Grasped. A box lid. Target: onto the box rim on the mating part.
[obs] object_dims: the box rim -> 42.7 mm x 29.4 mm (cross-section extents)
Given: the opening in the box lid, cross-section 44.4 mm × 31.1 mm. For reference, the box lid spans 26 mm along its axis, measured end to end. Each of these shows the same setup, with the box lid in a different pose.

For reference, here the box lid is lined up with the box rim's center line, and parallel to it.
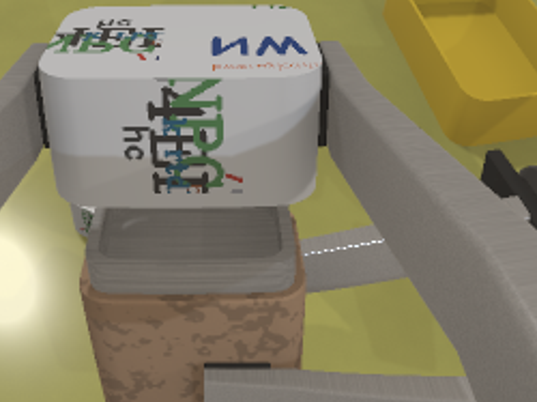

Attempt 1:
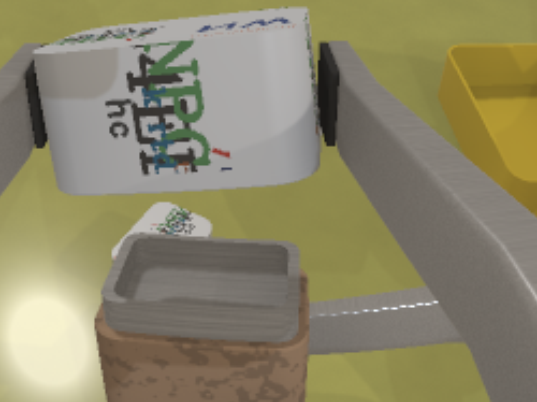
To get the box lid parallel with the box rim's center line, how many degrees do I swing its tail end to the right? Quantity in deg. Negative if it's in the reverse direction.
7

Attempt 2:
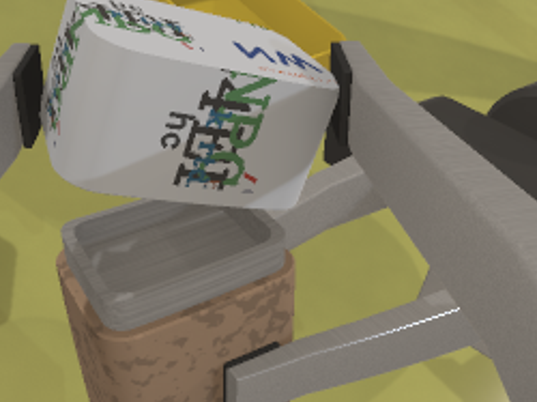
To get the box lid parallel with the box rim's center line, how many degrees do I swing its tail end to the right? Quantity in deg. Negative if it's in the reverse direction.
-19

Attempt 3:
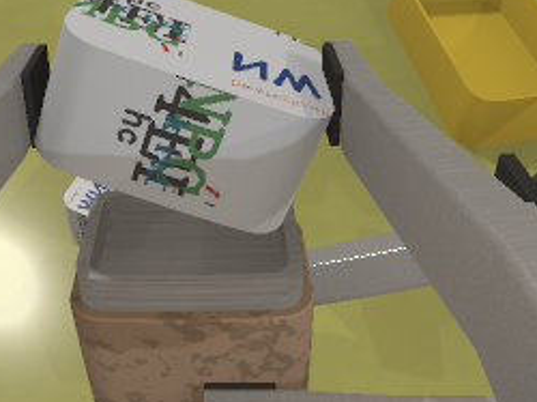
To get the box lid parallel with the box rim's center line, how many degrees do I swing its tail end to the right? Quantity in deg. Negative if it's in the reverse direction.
-19

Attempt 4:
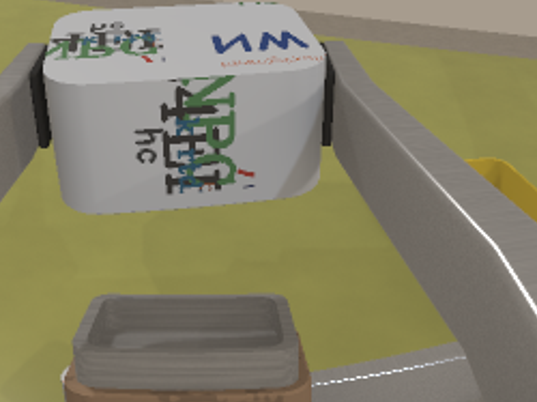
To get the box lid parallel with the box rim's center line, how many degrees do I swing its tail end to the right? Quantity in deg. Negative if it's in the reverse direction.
2

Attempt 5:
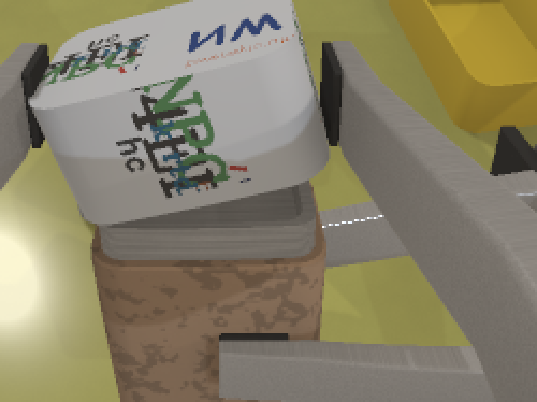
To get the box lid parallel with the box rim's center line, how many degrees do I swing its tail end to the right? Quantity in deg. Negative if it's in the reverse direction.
16

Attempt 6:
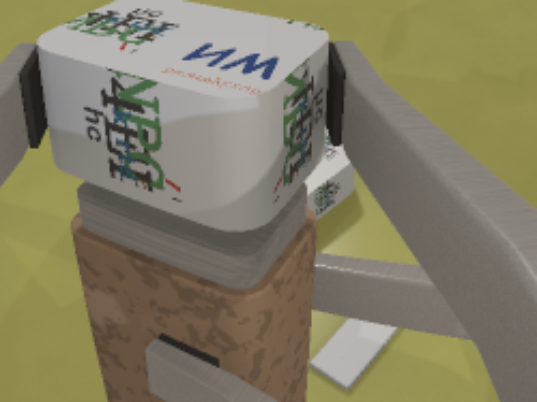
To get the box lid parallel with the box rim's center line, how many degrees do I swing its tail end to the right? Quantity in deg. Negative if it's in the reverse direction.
0

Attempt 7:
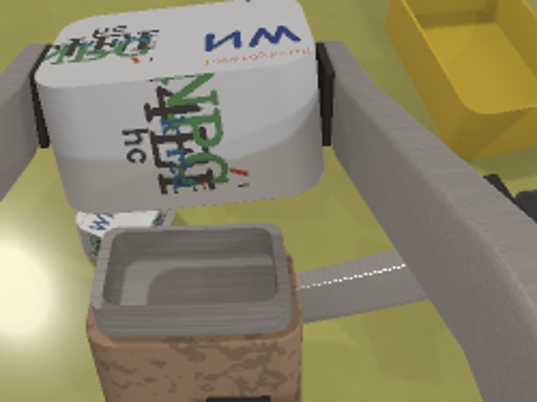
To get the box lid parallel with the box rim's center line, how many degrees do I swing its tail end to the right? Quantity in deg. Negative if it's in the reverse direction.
4
